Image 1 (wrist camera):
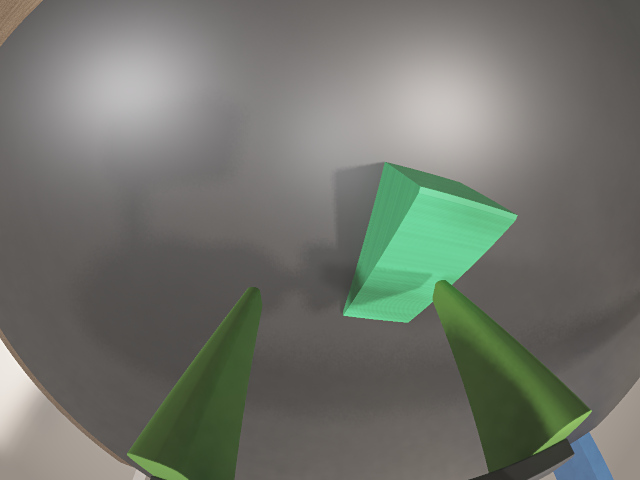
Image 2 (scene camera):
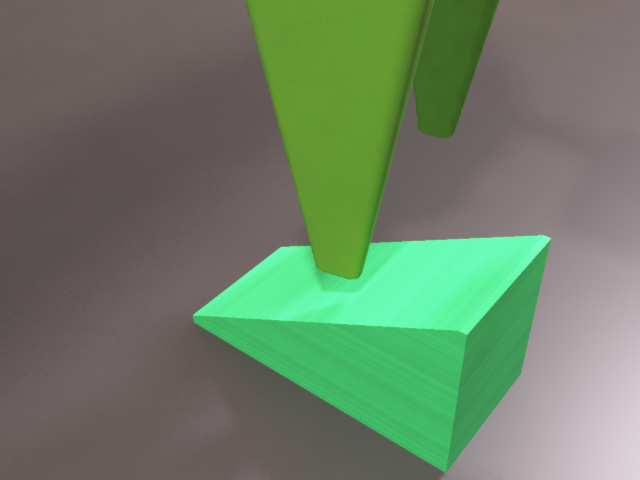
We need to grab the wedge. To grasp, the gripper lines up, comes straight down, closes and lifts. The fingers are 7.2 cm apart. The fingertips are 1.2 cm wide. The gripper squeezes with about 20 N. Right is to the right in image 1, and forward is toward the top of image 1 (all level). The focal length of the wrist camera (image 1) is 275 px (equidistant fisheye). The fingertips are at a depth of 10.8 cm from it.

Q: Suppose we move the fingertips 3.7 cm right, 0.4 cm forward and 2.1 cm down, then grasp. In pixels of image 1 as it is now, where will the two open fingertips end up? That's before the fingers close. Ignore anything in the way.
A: (348, 263) and (483, 256)

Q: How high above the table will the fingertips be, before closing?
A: 1.4 cm

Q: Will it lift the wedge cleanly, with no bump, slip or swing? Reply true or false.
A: true
